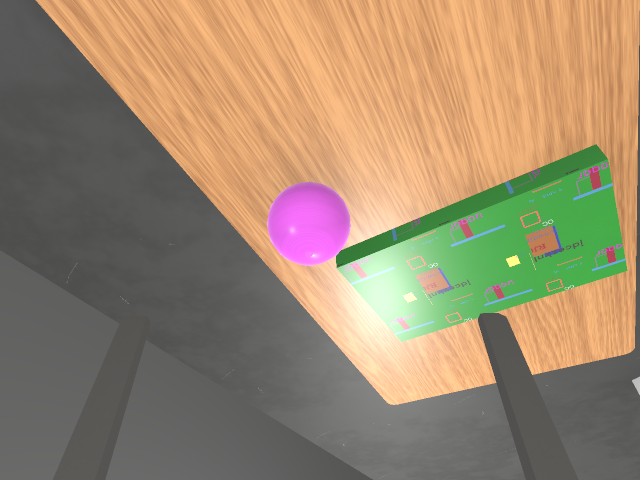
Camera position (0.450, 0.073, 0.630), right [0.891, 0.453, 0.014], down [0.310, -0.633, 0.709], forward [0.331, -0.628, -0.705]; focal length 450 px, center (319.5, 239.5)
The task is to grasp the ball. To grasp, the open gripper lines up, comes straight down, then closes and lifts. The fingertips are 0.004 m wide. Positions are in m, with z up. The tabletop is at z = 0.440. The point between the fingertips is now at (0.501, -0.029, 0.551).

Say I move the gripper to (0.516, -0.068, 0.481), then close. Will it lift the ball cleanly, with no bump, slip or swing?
No
